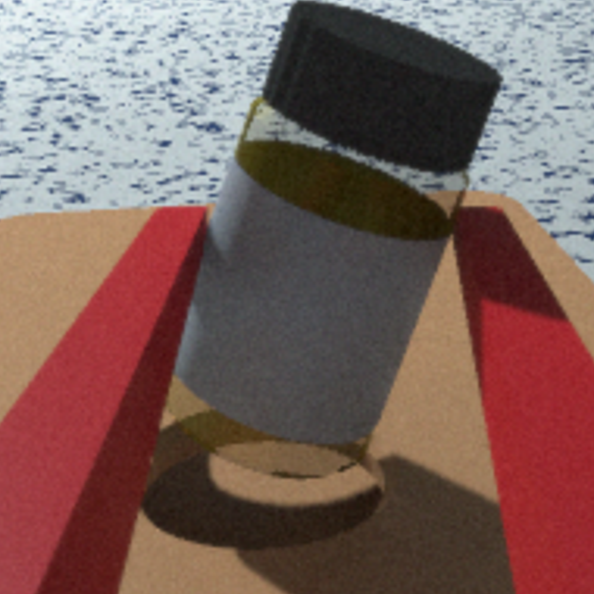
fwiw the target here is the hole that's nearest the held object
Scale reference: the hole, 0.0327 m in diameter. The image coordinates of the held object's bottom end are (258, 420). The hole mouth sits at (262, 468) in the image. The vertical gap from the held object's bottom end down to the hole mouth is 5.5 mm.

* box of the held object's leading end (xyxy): [166, 368, 349, 479]
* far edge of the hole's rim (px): (261, 409)
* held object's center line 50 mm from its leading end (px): (384, 77)
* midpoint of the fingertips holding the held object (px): (329, 218)
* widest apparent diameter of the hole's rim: 246 px
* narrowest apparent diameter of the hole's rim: 129 px
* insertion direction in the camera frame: [0.00, 0.98, 0.19]
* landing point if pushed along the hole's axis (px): (259, 458)
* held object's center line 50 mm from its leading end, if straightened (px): (253, 56)
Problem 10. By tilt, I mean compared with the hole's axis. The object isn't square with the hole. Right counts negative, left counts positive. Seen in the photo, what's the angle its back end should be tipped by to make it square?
19°
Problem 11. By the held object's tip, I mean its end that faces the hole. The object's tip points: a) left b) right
a
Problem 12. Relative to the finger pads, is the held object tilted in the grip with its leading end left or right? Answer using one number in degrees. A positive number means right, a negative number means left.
-19
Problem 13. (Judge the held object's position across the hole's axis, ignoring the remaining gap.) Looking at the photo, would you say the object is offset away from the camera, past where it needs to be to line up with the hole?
Yes
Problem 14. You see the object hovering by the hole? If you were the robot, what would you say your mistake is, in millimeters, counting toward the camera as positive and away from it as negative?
-2.6 mm
